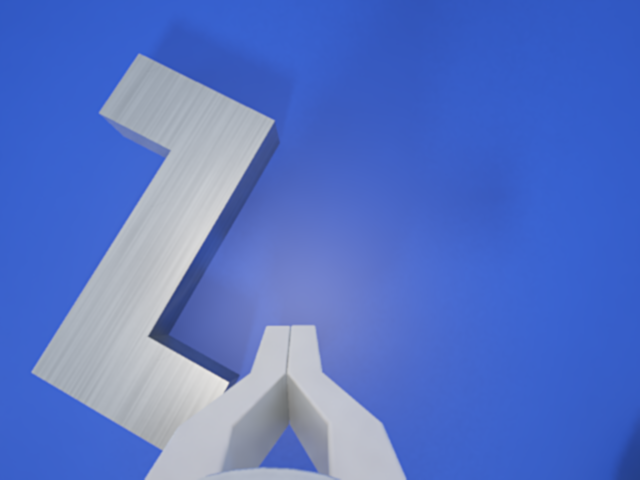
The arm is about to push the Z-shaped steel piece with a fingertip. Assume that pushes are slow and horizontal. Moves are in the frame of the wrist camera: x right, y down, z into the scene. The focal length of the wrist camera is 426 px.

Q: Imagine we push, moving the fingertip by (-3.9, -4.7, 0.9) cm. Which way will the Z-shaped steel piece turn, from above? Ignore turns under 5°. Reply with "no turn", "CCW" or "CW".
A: CCW

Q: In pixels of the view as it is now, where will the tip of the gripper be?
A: (182, 209)

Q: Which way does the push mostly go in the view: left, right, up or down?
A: up

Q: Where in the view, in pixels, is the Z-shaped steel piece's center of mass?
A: (169, 244)
